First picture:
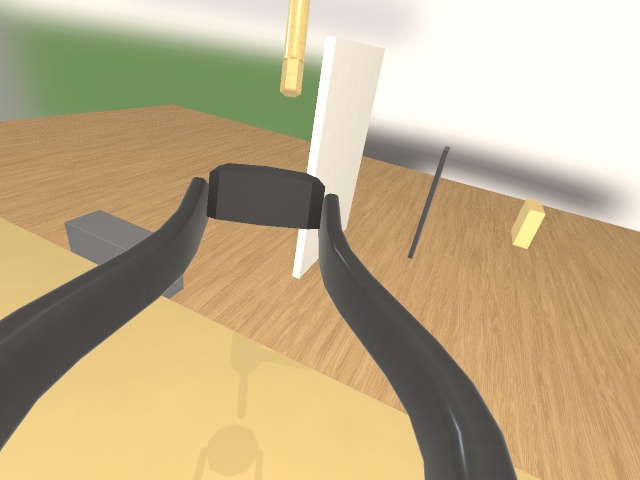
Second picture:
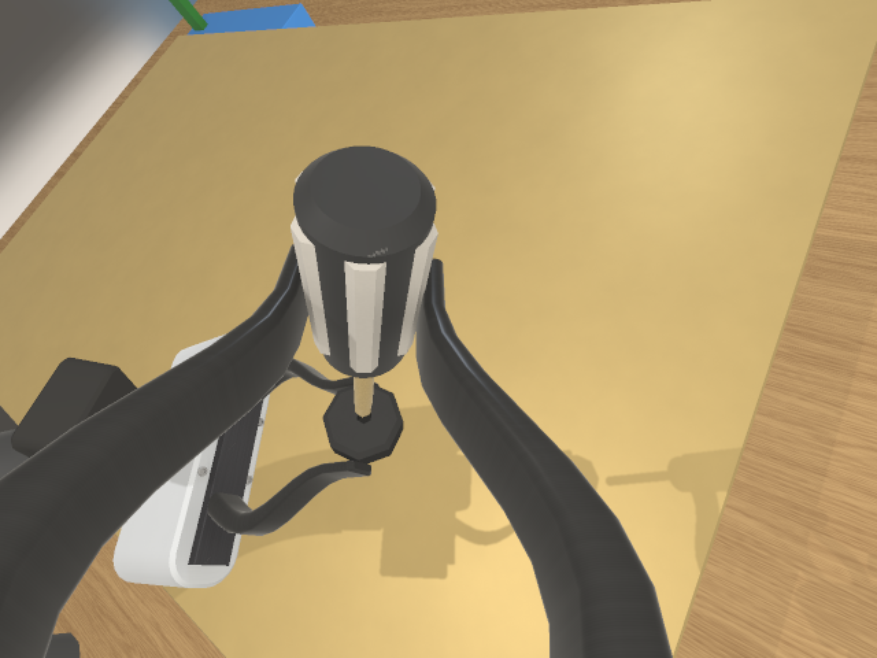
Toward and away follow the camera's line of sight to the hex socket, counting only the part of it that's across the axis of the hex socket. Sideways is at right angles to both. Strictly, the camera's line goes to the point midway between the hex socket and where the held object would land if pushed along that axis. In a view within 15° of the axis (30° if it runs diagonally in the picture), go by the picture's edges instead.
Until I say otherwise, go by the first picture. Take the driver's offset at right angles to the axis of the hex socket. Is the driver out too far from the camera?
Yes
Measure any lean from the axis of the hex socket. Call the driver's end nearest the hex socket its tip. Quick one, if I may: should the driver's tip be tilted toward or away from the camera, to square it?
Away
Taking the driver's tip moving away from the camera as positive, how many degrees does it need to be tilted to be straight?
6°
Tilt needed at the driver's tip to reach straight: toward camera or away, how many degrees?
Away, 6°
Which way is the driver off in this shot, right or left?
It's off to the right.
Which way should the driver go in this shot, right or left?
It should go left.
